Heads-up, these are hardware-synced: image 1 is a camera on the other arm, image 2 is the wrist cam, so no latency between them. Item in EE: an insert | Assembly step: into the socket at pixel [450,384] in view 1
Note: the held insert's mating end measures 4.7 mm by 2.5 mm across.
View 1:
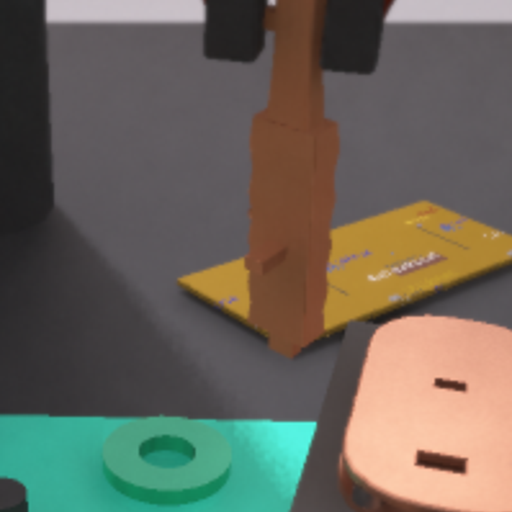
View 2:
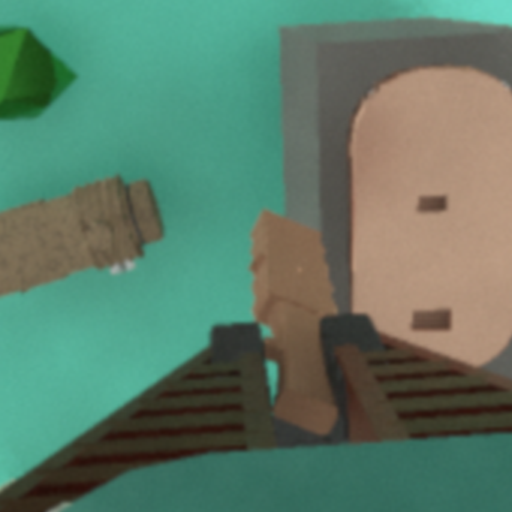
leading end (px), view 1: [284, 350]
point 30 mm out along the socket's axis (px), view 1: [494, 207]
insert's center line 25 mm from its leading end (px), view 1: [290, 212]
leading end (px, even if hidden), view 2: [284, 224]
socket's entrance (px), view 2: [432, 203]
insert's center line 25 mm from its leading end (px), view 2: [291, 281]
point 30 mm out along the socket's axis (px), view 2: [476, 244]
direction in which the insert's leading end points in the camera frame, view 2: [0.10, -0.37, 0.92]
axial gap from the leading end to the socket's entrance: 0.2 cm
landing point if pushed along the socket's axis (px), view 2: [283, 221]
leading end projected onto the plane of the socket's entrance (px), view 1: [283, 363]
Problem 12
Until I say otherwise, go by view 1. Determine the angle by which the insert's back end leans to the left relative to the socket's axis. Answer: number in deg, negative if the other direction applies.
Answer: 3
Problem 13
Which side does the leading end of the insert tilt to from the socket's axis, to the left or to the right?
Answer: right
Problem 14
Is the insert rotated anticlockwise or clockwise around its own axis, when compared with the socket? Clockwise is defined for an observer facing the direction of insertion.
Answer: clockwise
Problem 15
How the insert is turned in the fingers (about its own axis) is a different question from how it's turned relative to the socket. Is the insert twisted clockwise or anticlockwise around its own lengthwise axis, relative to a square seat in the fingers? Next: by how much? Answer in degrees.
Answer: Hard to tell from this view: probably between 53° clockwise and 24° clockwise. I'd look again from closer, or from another side.
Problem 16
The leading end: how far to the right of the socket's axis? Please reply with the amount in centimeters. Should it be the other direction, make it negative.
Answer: -2.8
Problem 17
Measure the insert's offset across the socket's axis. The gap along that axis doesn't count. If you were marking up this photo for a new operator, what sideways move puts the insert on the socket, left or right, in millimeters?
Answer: Right, 28 mm
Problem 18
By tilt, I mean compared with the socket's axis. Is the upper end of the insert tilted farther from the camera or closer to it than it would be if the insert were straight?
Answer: closer
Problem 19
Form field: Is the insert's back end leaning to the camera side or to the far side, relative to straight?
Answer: The back end leans 8° to the camera side.
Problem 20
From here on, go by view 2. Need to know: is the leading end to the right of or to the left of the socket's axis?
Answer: left
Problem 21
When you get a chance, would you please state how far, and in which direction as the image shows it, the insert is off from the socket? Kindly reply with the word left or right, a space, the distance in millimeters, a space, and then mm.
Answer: left 28 mm
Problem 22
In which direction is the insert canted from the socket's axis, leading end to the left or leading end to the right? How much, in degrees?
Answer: 2° right
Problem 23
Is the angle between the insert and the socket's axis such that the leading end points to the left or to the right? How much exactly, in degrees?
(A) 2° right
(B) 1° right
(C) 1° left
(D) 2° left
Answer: A
